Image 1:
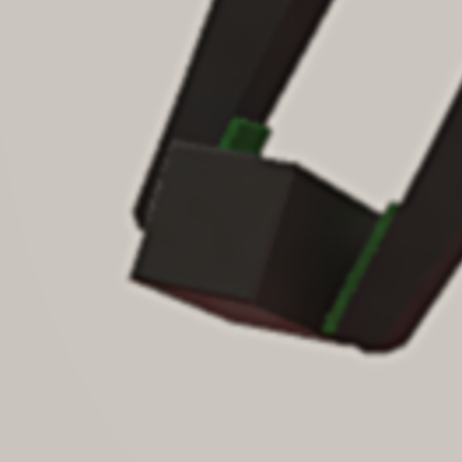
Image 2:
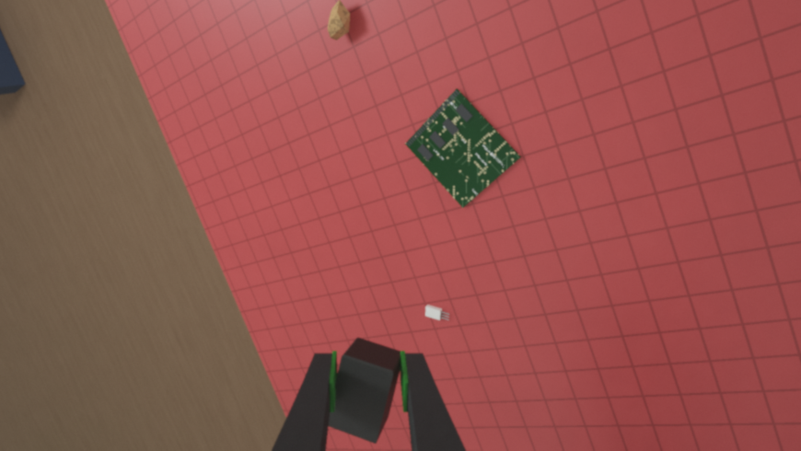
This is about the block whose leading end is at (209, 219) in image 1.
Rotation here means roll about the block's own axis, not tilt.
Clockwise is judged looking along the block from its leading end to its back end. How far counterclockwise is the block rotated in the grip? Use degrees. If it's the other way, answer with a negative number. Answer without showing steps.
15
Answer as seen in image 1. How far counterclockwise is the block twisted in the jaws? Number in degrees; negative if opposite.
15
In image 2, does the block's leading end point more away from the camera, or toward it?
Away
